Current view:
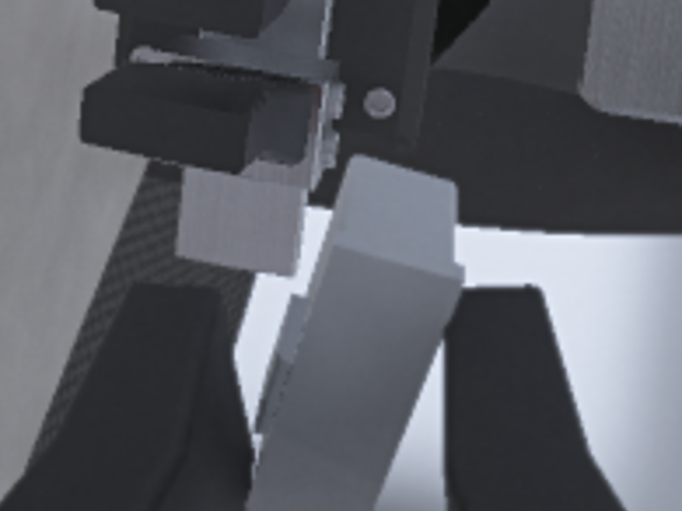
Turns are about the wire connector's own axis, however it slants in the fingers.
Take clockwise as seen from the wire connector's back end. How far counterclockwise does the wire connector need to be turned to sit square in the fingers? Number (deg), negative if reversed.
20
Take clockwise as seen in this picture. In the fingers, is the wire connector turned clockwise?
yes
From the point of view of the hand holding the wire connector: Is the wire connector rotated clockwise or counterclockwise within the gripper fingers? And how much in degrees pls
clockwise, 20°
